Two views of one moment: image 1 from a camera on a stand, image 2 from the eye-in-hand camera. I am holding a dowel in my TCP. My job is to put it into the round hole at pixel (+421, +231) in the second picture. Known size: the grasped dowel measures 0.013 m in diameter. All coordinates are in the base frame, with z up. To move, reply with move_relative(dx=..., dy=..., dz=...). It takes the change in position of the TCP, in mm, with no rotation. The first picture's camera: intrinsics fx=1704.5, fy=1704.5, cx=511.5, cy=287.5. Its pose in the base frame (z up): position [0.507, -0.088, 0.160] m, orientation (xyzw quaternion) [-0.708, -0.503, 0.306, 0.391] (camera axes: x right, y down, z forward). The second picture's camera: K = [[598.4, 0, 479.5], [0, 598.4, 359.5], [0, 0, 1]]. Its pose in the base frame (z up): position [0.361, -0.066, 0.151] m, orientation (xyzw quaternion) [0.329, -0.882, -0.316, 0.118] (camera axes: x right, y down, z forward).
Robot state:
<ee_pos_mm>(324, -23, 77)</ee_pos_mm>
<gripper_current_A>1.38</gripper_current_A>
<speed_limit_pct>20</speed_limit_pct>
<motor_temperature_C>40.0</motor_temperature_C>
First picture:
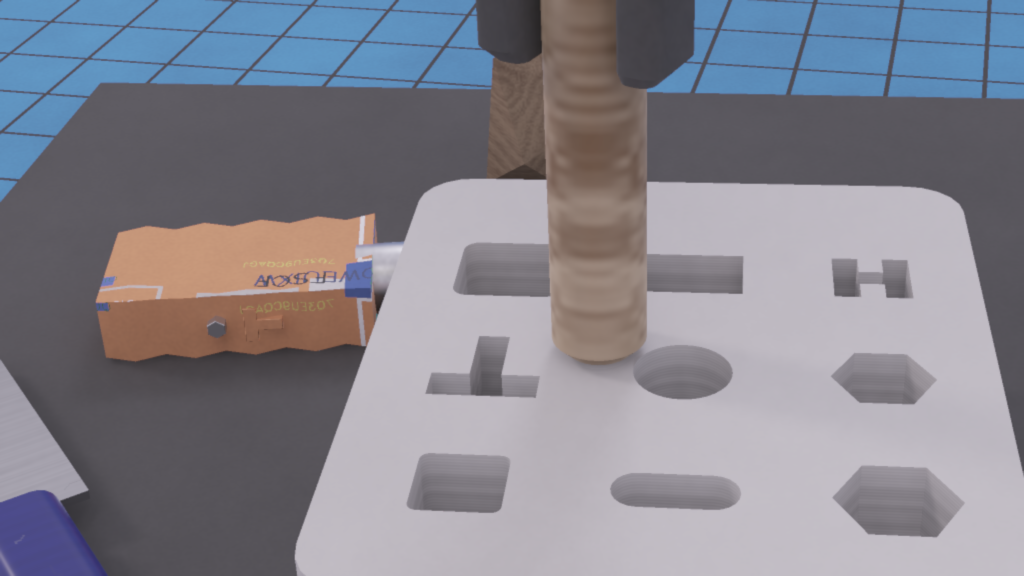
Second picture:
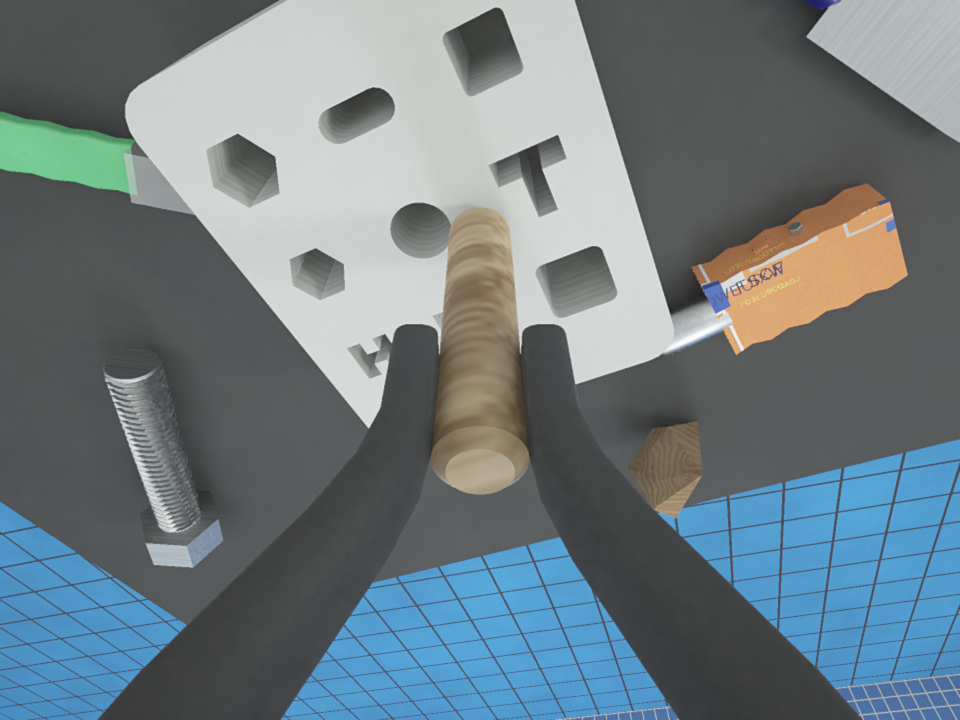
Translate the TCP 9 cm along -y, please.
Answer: move_relative(dx=0, dy=-90, dz=0)
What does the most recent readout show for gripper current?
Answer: 1.38 A
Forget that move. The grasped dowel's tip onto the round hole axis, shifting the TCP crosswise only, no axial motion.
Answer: move_relative(dx=9, dy=8, dz=0)
